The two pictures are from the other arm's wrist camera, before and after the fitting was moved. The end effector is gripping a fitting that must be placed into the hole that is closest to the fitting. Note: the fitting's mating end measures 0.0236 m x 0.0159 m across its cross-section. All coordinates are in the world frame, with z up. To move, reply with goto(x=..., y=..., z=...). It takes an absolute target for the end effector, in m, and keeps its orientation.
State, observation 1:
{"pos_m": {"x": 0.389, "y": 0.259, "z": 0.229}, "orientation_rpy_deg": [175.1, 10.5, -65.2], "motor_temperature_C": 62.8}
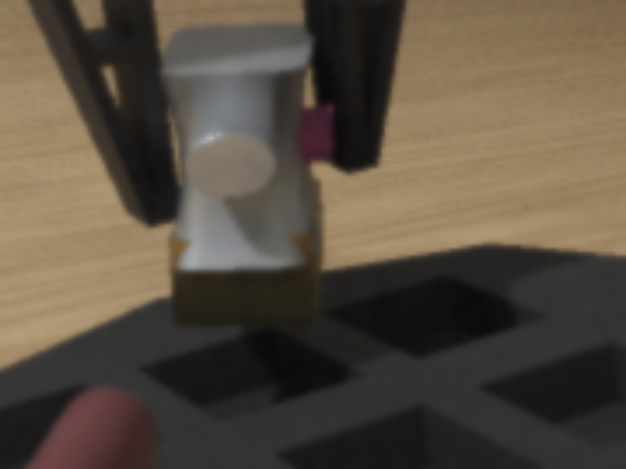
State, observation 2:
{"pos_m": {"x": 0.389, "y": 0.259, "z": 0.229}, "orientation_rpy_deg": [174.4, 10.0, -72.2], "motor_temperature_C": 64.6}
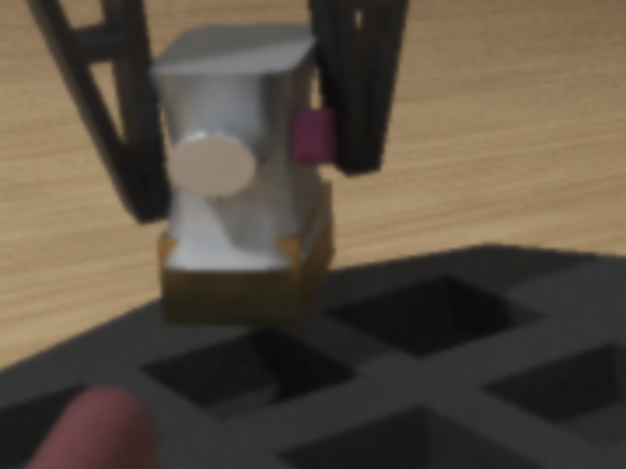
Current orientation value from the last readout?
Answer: [174.4, 10.0, -72.2]

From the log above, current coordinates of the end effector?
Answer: {"x": 0.389, "y": 0.259, "z": 0.229}
